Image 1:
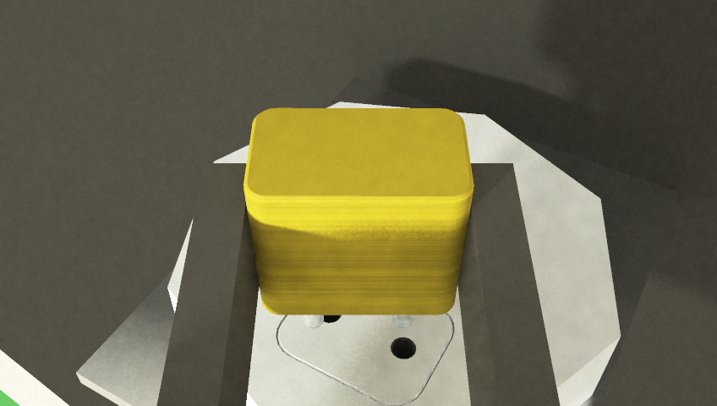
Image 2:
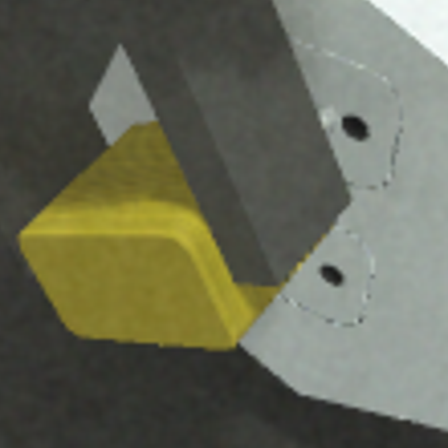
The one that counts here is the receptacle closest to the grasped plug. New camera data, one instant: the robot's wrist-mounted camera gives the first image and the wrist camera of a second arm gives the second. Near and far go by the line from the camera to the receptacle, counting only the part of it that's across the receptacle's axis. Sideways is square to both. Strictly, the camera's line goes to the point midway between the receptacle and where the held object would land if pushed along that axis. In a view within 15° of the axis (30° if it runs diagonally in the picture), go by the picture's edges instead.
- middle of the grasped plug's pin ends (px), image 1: (358, 321)
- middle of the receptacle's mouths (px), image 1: (365, 330)
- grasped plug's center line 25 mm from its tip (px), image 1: (358, 246)
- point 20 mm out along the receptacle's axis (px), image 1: (368, 275)
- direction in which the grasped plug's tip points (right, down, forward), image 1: [0.00, 0.68, 0.73]
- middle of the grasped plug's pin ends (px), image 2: (285, 115)
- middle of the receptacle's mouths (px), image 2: (308, 107)
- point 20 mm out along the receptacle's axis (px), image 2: (251, 168)
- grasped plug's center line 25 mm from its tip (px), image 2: (209, 196)
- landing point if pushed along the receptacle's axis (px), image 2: (310, 89)
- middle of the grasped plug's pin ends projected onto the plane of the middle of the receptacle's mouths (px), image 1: (357, 343)
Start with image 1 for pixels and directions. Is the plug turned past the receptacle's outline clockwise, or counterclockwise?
counterclockwise
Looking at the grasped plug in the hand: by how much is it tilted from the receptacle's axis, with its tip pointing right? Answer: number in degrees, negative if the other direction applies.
1
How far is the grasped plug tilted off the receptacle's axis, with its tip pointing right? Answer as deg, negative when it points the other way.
1
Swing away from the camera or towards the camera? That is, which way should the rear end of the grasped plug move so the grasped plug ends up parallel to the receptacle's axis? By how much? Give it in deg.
1° away
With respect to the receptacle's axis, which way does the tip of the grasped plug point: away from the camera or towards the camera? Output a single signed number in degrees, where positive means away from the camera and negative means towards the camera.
1
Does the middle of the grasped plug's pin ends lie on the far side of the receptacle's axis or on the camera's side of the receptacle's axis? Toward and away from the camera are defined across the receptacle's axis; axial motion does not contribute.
camera's side
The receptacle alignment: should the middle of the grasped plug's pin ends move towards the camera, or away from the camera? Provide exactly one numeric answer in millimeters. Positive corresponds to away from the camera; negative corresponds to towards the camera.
3.7
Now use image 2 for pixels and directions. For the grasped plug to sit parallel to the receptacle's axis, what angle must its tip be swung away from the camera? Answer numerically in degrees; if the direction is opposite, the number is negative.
-1
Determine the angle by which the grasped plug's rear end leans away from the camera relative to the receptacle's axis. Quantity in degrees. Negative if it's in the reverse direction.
-1
